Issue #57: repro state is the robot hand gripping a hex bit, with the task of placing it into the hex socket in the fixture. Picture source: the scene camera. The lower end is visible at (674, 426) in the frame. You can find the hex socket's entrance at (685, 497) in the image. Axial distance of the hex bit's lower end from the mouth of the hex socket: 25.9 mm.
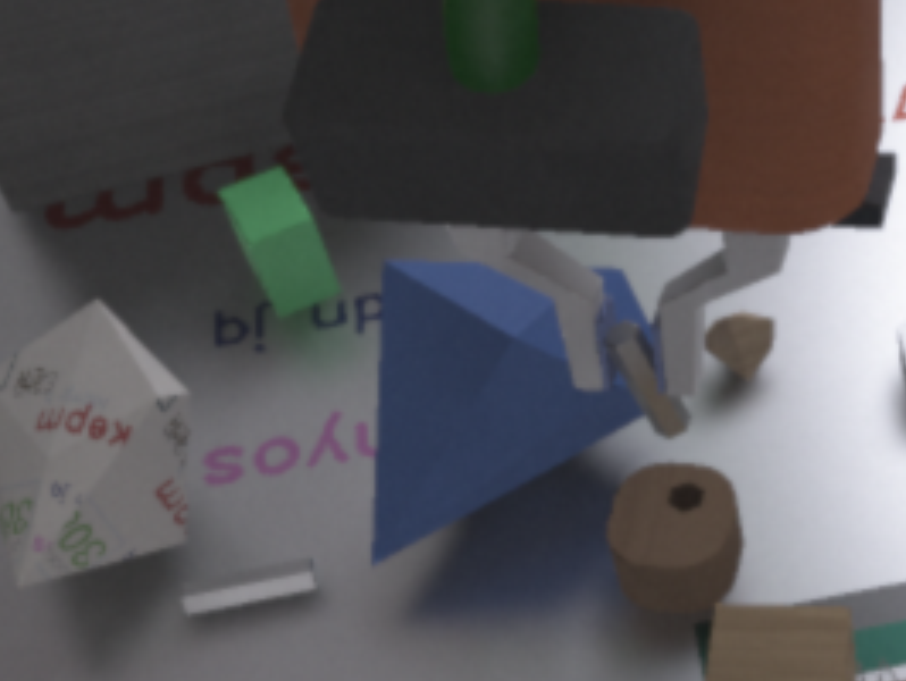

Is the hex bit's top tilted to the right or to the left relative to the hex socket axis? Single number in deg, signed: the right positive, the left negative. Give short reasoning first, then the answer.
Lower end at (674, 426)
30 mm back along its center line: (621, 335)
If it were straight, that would be at (656, 335)
The difference has a component of 34.0 px to the left
At about 4.8 px/mm, that's 34.0 / 4.8 = 7.1 mm
Its top leans asin(7.1 / 30) = 14° that way, so its lower end points to the right
So: -14

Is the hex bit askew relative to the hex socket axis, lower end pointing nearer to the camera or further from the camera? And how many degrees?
Nearer, 6°

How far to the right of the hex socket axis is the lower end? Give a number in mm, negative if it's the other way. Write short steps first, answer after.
Lower end at (674, 426), hex socket at (685, 497)
Gap along the axis ≈ 25.9 mm
Pushed straight in, it lands at (688, 497)
Its miss has a component of 2.9 px to the right
Scale that way ≈ 4.31 px/mm
Offset = 2.9 / 4.31 = 0.7 mm
So: 0.7

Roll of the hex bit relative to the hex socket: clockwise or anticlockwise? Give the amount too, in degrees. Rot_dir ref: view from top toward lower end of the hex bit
Hard to tell from this view: probably between 6° clockwise and 22° anticlockwise. A closer look or another angle would help.

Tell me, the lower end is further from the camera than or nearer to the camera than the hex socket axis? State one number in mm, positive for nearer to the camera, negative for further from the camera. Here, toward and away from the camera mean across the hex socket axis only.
0.3

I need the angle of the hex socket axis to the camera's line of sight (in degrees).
38°
